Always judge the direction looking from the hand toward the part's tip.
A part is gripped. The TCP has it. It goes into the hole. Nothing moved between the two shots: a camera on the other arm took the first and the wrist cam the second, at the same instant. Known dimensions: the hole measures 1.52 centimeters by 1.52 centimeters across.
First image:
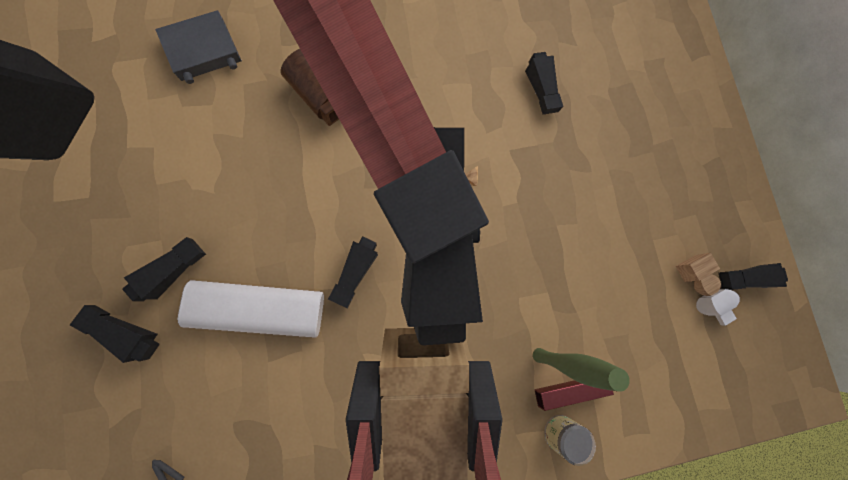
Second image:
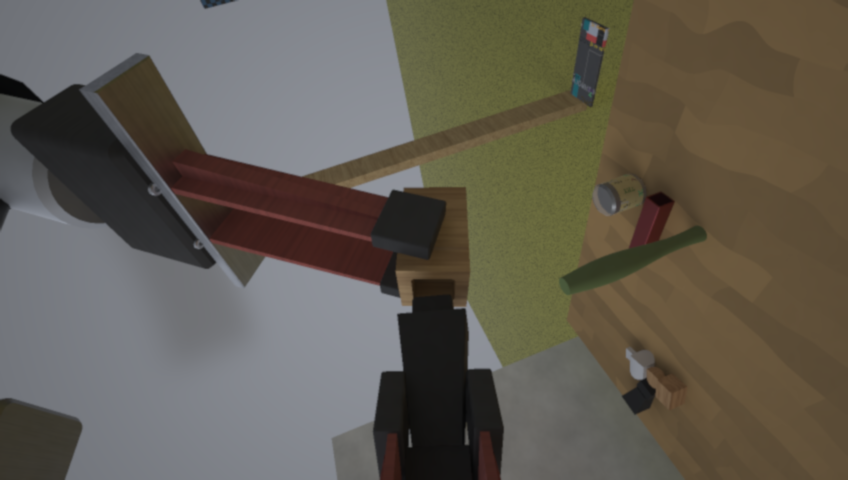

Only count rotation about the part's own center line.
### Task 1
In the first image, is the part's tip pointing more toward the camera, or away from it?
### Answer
Away
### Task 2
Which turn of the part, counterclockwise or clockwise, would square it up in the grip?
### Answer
Clockwise
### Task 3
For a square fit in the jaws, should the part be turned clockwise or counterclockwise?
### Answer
Clockwise
